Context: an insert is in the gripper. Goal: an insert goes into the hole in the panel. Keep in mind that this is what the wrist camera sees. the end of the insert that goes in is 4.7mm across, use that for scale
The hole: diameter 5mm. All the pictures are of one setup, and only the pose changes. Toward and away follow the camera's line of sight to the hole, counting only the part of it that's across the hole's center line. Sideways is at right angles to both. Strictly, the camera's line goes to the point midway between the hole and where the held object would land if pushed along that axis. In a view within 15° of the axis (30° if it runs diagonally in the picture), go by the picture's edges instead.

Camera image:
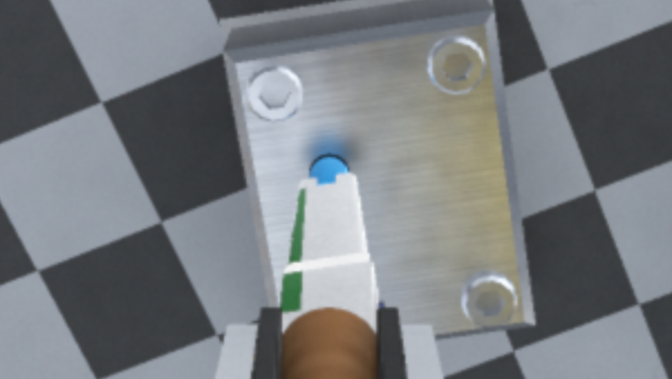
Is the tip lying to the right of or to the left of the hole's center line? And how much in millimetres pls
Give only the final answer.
0.0 mm
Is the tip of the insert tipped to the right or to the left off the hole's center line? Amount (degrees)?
0.0 degrees
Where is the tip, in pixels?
(329, 175)
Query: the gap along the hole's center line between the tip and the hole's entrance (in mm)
0.7 mm

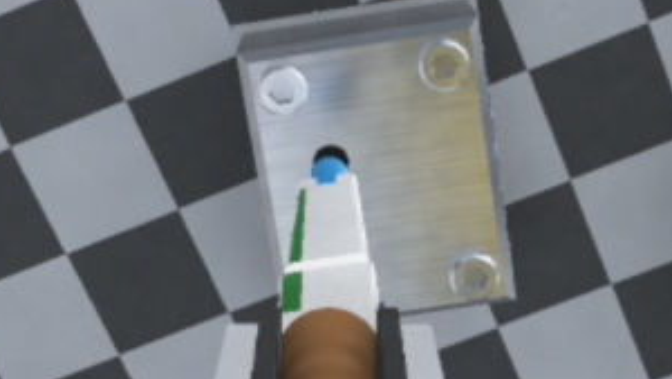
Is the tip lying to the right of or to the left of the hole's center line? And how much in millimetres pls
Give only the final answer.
Left, 0.2 mm
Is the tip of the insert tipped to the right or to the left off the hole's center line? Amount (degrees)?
Right, 0.2 degrees
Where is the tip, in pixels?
(329, 175)
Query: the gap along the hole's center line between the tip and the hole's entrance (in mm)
18.4 mm

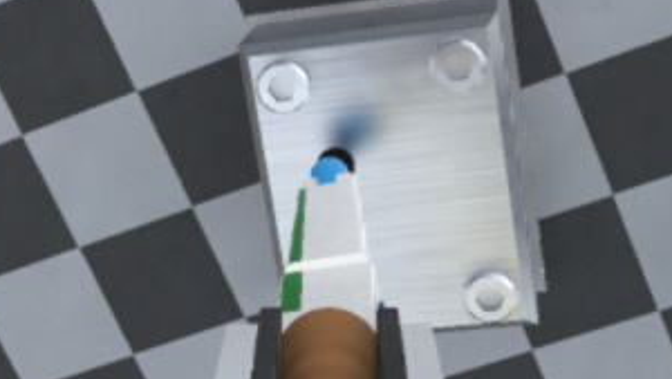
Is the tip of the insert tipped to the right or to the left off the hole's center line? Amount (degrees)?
Left, 7.1 degrees
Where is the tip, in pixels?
(329, 175)
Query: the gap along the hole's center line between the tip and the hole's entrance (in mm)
6.9 mm

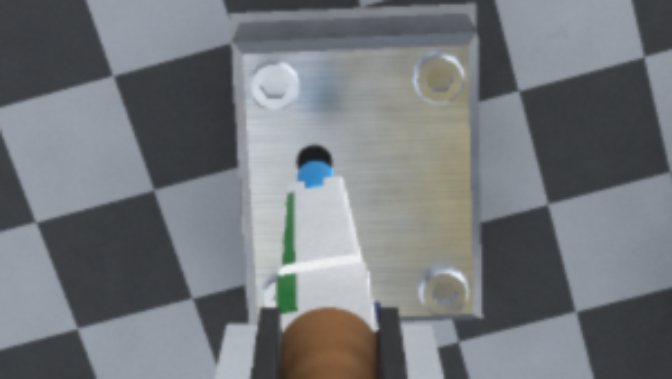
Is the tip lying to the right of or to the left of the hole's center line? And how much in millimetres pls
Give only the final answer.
Right, 0.2 mm
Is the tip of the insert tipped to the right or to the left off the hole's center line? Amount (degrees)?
Left, 1.9 degrees
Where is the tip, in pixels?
(315, 179)
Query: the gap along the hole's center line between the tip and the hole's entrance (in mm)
17.5 mm

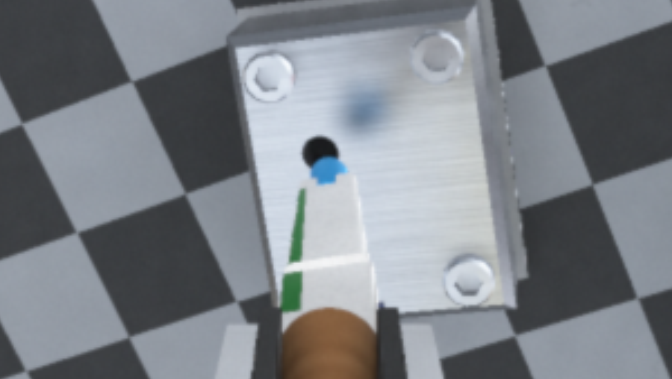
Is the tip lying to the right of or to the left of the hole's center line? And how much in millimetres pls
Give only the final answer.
Right, 2.2 mm
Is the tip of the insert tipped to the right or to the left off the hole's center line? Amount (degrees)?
Left, 8.0 degrees
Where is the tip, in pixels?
(329, 175)
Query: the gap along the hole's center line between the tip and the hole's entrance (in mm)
12.1 mm

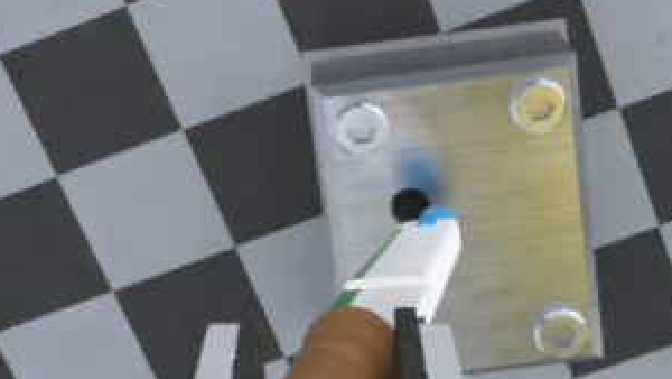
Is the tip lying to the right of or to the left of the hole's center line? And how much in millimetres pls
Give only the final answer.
Right, 3.0 mm
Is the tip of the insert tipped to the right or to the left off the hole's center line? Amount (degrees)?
Right, 12.0 degrees
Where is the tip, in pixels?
(438, 224)
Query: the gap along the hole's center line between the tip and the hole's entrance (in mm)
5.7 mm

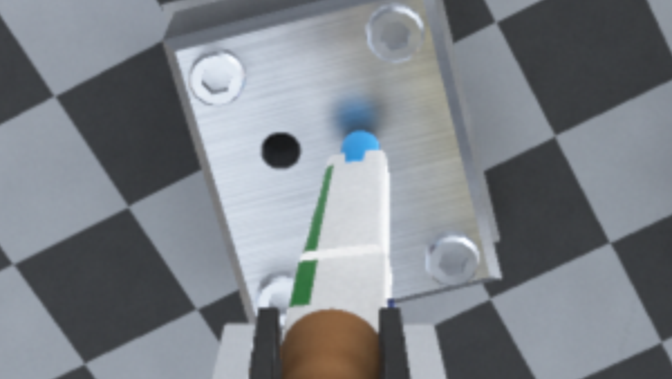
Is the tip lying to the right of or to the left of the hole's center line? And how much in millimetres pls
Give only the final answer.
Right, 9.7 mm
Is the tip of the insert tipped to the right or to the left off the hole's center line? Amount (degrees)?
Right, 4.6 degrees
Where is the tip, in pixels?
(360, 148)
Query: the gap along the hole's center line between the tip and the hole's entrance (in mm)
2.1 mm

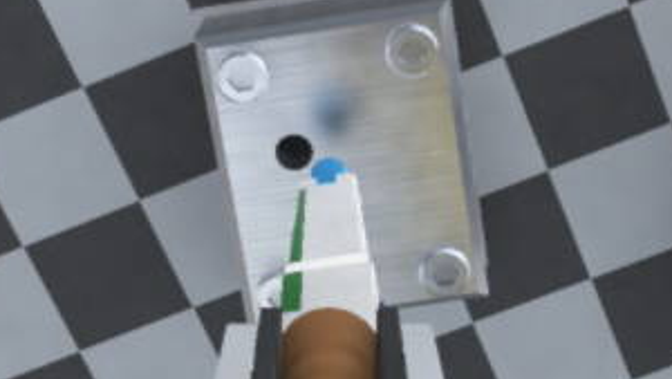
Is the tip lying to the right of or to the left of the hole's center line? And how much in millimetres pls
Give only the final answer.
Right, 4.5 mm
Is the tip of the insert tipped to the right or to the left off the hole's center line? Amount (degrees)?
0.0 degrees
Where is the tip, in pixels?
(329, 175)
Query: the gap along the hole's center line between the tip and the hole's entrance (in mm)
11.3 mm
